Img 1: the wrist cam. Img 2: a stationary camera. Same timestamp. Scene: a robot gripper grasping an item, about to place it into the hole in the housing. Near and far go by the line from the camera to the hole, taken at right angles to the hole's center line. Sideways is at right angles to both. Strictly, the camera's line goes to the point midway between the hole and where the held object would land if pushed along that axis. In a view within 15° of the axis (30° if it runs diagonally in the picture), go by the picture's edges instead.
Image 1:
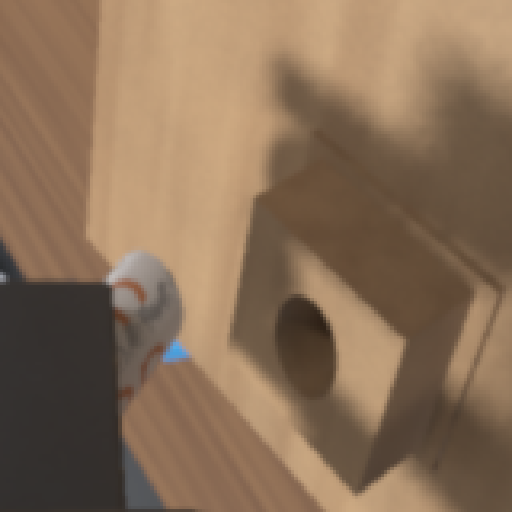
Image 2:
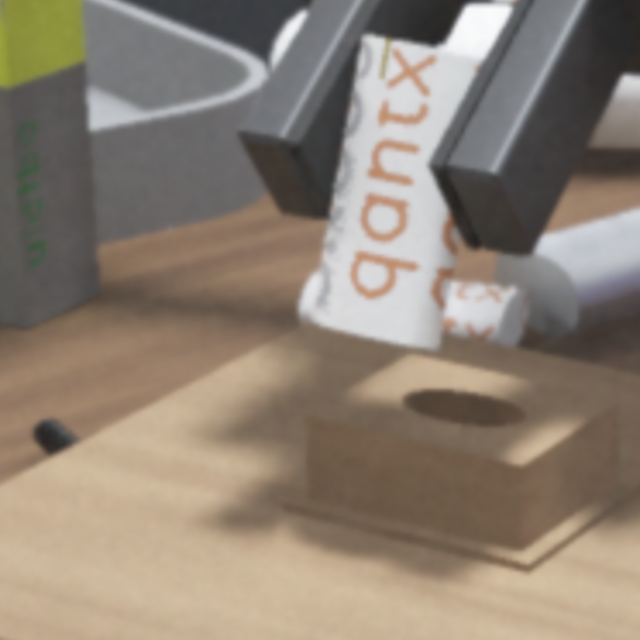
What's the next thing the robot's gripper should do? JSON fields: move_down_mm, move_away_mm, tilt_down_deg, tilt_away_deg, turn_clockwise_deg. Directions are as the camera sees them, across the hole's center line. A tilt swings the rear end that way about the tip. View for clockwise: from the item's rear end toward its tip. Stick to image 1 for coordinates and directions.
{"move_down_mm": 11.7, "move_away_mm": -2.2, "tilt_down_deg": -19, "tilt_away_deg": 8, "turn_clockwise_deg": 2}
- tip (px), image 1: (149, 299)
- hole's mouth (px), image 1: (305, 348)
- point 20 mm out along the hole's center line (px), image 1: (150, 451)
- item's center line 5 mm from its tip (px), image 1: (122, 334)
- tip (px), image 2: (374, 334)
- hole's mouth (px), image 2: (463, 407)
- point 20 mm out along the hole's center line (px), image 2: (461, 224)
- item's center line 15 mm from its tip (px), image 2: (402, 185)
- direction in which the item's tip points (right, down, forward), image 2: [-0.20, 0.97, 0.12]
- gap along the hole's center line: 11.2 mm
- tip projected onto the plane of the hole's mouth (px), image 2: (376, 438)
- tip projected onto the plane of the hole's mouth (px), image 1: (232, 250)

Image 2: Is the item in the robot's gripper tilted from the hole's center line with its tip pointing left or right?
left

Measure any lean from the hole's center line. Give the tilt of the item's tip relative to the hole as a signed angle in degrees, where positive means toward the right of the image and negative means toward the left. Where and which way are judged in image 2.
-12°
